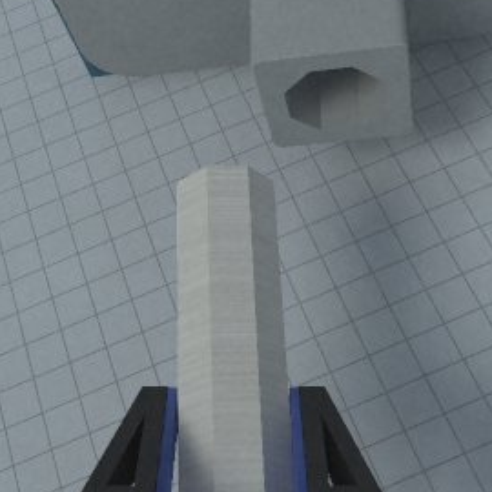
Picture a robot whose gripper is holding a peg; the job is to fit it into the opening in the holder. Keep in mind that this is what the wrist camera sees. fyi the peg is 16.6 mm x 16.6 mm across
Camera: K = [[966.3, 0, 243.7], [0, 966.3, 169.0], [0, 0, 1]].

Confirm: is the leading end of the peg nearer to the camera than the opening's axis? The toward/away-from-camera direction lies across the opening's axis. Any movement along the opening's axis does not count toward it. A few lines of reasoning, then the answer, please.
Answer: Tip at (224, 190), opening at (336, 100)
Gap along the axis ≈ 23.4 mm
Pushed straight in, it lands at (226, 83)
Its miss has a component of 19.5 px nearer to the camera
Scale that way ≈ 3.22 px/mm
Offset = 19.5 / 3.22 = 6.1 mm
Answer: yes

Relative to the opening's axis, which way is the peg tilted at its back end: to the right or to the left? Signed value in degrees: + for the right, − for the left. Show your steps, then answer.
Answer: Tip at (224, 190)
50 mm back along its center line: (235, 480)
If it were straight, that would be at (221, 481)
The difference has a component of 14.3 px to the right
At about 6.84 px/mm, that's 14.3 / 6.84 = 2.1 mm
Its back end leans asin(2.1 / 50) = 2° that way, so its tip points to the left
Answer: 2

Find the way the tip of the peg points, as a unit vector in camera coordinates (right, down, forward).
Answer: [-0.04, -0.83, 0.55]
